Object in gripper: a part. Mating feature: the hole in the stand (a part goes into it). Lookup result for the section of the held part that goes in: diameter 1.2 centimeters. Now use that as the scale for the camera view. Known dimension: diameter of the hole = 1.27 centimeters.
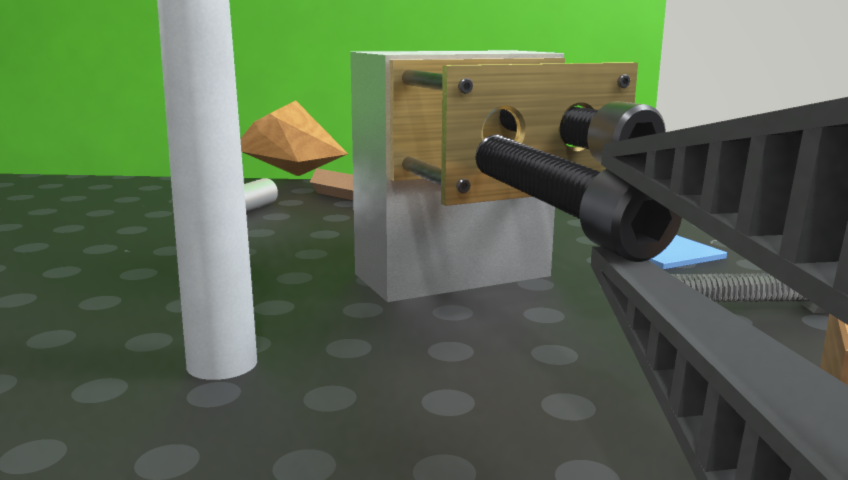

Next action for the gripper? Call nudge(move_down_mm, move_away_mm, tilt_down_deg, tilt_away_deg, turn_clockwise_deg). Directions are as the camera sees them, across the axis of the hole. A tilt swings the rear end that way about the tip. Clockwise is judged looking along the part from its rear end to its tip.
nudge(-7.3, 4.1, -3, 0, 0)
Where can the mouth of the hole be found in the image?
[503, 131]
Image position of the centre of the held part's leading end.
[492, 155]
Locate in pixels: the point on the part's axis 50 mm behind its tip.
[601, 200]
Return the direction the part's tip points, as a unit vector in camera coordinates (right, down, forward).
[-0.41, -0.31, 0.86]
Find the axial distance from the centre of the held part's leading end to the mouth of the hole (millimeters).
4 mm
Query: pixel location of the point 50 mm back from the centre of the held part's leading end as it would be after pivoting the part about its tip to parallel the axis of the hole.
[604, 189]
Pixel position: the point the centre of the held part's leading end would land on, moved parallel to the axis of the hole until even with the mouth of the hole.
[485, 152]
